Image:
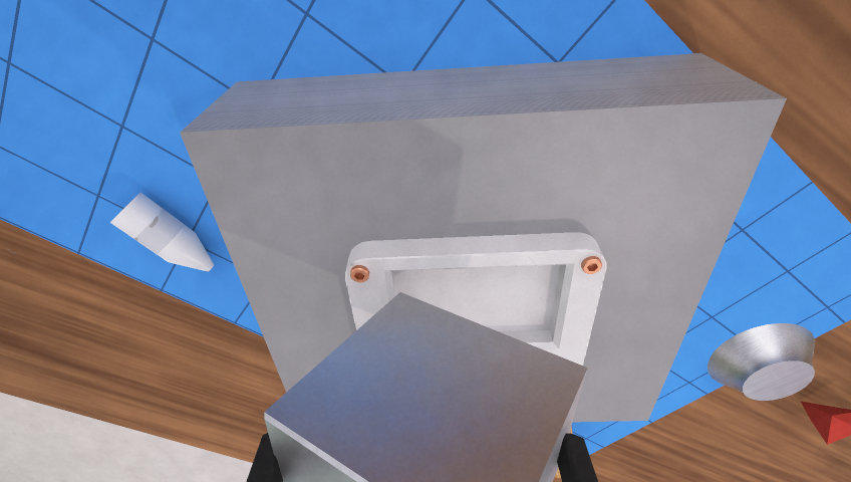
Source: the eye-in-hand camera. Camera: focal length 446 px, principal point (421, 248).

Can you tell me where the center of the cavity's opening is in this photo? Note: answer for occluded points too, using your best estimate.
(477, 312)
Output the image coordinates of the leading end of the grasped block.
(480, 370)
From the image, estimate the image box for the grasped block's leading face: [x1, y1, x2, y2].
[404, 293, 584, 451]
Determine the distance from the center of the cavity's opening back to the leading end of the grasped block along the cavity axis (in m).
0.030 m
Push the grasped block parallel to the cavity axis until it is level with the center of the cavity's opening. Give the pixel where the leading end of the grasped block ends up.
(472, 297)
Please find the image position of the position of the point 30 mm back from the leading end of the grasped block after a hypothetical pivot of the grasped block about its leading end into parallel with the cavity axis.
(491, 477)
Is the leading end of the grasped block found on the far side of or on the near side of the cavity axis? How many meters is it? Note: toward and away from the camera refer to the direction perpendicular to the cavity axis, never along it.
near side, 0.007 m
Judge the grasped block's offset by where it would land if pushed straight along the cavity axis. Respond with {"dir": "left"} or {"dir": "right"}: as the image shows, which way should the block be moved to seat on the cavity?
{"dir": "right"}
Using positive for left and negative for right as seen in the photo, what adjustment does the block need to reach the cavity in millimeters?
-1 mm
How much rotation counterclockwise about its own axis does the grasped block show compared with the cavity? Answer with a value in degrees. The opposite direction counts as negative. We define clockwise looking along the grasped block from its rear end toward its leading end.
-2
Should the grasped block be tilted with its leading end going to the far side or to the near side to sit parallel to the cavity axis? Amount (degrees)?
near side, 11°
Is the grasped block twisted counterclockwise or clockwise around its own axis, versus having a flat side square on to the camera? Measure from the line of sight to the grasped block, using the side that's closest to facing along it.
counterclockwise
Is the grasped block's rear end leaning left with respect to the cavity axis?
yes
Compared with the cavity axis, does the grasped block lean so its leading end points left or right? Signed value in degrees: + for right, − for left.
30
